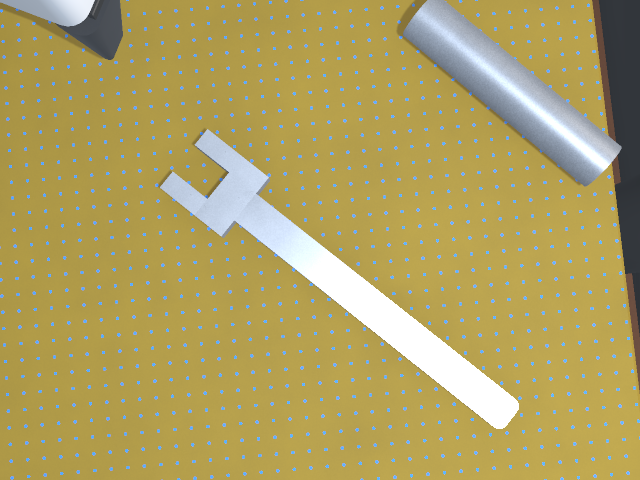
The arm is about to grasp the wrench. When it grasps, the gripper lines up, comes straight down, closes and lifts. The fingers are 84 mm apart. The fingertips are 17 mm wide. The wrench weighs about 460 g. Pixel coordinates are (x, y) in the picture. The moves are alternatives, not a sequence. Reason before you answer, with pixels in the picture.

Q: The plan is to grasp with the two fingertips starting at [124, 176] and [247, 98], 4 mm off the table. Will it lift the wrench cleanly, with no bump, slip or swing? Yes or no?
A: Way in: clear.
The fingers overlap it by 8 mm from their tips.
They meet a corner or a slope.
That's too steep for friction to hold.
Answer: No

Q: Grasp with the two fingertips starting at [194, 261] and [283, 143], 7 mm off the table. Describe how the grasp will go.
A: Way in: clear.
The fingers overlap it by 4 mm from their tips.
Width at the pads: 42 mm
Once gripped, the pads press on it head-on.
Weight: about 460 g
Center of mass: [330, 274], 66 mm horizontally from the middle of where it's gripped
That's more twist than the pads can resist.
Answer: It swings in the fingers, since they grip too far from its center of mass.

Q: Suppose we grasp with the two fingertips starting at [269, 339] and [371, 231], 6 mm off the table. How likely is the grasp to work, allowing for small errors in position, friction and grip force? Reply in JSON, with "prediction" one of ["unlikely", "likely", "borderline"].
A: Way in: clear.
The fingers overlap it by 5 mm from their tips.
Width at the pads: 19 mm
Once gripped, the pads press on it head-on.
Weight: about 460 g
Center of mass: [330, 274], 0 mm horizontally from the middle of where it's gripped
The pads can hold that.
Answer: {"prediction": "likely"}

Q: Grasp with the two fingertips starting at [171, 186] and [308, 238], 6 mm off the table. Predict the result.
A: Way in: a finger hits the wrench at [173, 175].
Answer: A finger hits the wrench on the way in.

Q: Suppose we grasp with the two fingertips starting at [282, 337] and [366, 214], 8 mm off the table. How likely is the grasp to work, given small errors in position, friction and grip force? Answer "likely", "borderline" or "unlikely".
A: Way in: clear.
The fingers overlap it by 3 mm from their tips.
Width at the pads: 20 mm
Once gripped, the pads press on it head-on.
Weight: about 460 g
Center of mass: [330, 274], 2 mm horizontally from the middle of where it's gripped
The pads can hold that.
Answer: likely
